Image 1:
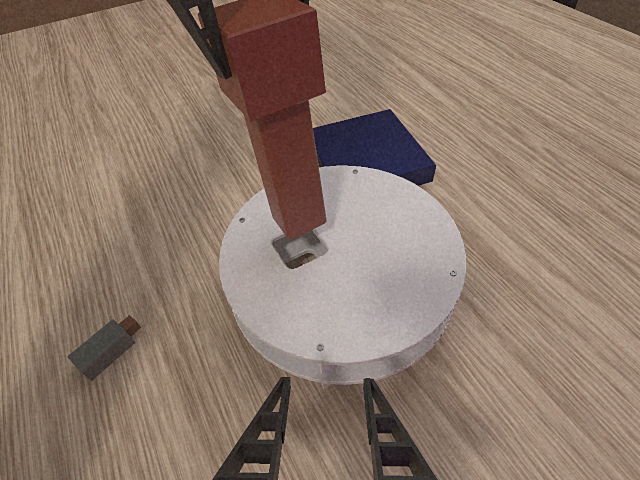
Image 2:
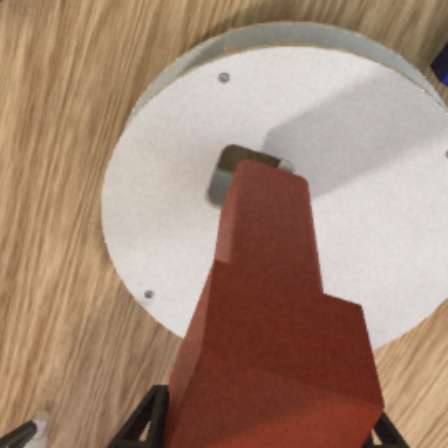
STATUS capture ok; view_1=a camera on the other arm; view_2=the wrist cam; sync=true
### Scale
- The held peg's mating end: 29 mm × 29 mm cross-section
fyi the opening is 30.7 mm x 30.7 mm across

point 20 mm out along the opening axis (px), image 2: (247, 209)
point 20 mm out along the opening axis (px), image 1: (296, 225)
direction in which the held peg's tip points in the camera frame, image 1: [0.12, 0.68, 0.72]
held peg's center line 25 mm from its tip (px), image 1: (292, 189)
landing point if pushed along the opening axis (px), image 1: (301, 236)

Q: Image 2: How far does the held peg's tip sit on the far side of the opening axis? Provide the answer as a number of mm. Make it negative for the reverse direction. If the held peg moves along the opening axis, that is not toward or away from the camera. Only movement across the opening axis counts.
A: -4.2

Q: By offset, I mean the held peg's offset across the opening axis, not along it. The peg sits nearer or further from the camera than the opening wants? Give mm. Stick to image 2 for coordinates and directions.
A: Nearer, 4.2 mm.

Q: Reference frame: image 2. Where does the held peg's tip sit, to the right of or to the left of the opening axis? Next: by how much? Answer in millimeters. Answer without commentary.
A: right, 6.2 mm
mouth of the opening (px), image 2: (249, 184)
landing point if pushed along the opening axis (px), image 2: (264, 176)
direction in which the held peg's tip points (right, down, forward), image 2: [0.03, -0.38, 0.92]
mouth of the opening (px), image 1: (299, 245)
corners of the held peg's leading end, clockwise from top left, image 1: (270, 215), (308, 198), (328, 221), (289, 240)

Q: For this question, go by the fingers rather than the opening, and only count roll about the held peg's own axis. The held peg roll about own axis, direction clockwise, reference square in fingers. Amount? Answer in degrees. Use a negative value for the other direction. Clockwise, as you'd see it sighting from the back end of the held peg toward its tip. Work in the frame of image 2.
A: 19
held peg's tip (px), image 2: (263, 199)

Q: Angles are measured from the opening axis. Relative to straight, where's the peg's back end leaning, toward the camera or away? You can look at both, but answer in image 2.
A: It's leaning toward the camera.

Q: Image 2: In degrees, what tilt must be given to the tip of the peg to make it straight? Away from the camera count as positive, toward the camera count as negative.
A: -6°
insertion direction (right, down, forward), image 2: [0.03, -0.48, 0.88]
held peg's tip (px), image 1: (299, 218)
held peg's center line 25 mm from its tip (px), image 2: (263, 229)
